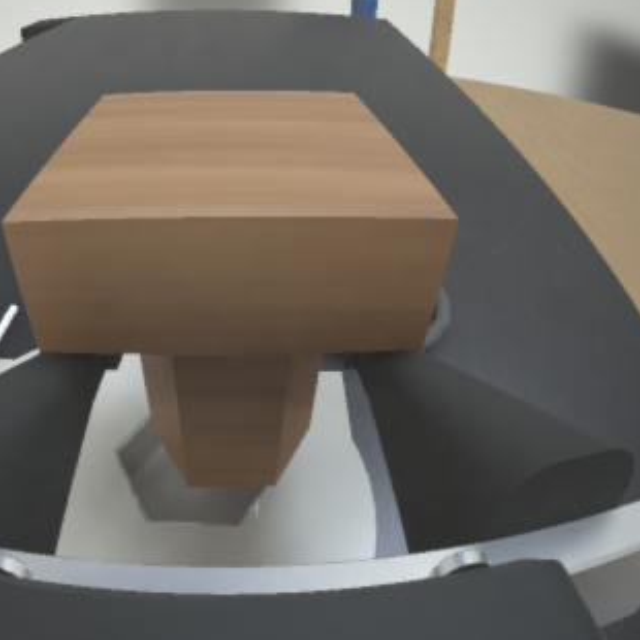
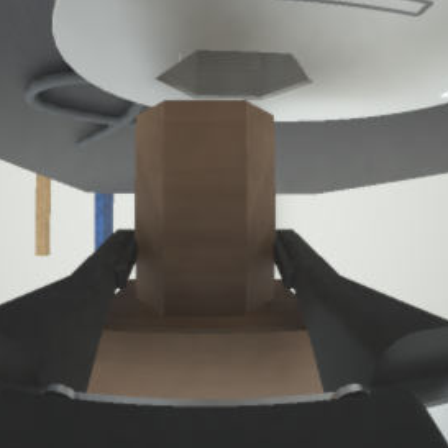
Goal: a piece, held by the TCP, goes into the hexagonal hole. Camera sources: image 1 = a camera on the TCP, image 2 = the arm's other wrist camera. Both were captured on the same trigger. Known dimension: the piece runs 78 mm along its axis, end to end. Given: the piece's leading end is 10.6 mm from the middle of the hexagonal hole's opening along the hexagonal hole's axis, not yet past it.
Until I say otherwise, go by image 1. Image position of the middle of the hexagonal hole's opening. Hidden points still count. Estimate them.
(198, 456)
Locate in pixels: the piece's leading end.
(231, 429)
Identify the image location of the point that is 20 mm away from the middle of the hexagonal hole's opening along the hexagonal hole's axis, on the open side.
(193, 413)
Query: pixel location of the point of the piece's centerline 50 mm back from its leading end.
(230, 270)
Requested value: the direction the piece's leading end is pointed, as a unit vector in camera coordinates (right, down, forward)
[0.01, 0.82, 0.57]
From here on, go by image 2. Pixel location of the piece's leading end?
(205, 114)
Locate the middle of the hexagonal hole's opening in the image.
(235, 79)
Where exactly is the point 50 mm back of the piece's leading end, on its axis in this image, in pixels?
(205, 284)
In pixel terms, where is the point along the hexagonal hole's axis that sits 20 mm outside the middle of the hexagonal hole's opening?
(237, 145)
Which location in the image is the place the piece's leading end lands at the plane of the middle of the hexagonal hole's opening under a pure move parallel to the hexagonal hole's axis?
(205, 81)
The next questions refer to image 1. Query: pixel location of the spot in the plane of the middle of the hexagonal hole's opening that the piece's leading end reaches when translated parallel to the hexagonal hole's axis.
(231, 450)
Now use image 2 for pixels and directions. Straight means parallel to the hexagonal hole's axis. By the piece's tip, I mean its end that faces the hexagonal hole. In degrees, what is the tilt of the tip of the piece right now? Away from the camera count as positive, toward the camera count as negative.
-2°
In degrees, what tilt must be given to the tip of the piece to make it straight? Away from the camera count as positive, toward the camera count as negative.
+2°
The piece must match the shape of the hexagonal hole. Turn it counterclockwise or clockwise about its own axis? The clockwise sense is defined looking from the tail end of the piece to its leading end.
clockwise
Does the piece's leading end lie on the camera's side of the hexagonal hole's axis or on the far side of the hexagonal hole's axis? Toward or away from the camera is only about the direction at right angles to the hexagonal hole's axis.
far side
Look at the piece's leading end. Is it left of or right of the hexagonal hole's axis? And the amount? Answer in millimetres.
left, 9.2 mm
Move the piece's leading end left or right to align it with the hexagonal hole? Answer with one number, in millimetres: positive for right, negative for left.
9.2
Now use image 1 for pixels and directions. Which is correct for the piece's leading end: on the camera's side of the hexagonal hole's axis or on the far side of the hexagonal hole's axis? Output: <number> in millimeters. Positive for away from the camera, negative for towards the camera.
1.4
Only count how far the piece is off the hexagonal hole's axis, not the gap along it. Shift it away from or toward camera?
Toward
